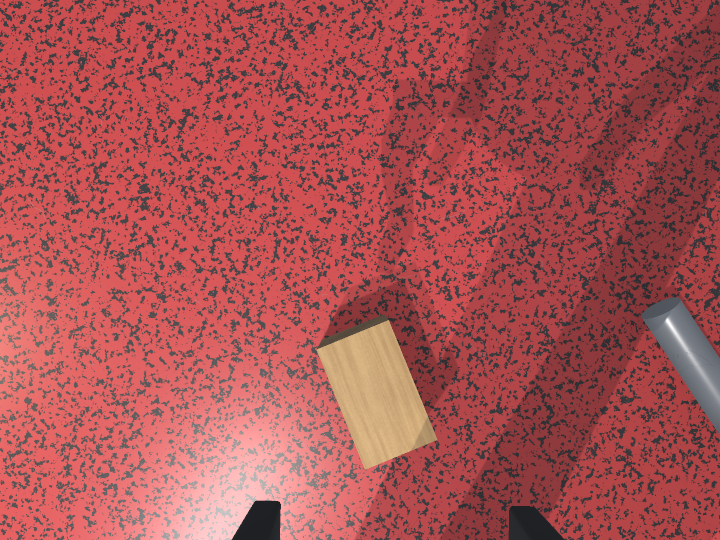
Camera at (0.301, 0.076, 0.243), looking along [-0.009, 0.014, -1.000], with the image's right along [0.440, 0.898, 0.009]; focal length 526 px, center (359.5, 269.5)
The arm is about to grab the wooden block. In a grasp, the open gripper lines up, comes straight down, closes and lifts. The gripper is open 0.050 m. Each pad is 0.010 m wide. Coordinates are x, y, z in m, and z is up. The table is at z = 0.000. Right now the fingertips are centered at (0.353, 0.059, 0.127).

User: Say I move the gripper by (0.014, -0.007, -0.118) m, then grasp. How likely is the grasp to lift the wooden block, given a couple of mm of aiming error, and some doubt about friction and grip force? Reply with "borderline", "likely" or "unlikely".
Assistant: unlikely
